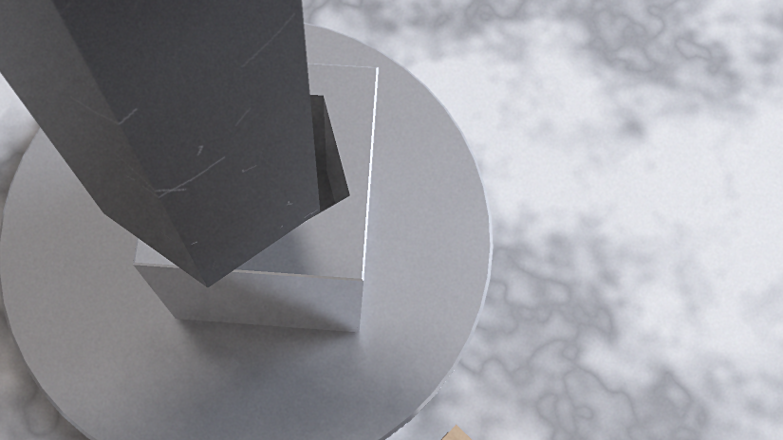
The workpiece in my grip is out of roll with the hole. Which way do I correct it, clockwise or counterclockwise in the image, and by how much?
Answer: Clockwise, by 5°.
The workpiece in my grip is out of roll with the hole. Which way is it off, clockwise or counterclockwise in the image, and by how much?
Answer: Counterclockwise, by 5°.
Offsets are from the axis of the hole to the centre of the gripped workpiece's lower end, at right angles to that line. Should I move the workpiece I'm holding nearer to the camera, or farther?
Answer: I should move it farther.
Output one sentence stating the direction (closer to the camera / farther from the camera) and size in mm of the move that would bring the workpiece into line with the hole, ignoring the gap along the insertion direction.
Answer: Move it 15.0 mm farther from the camera.
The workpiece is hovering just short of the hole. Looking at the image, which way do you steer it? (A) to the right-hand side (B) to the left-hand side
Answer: A
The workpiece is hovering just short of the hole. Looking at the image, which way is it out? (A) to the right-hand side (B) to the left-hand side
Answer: B
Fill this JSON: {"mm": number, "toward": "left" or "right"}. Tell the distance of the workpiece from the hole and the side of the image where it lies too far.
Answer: {"mm": 9.2, "toward": "left"}
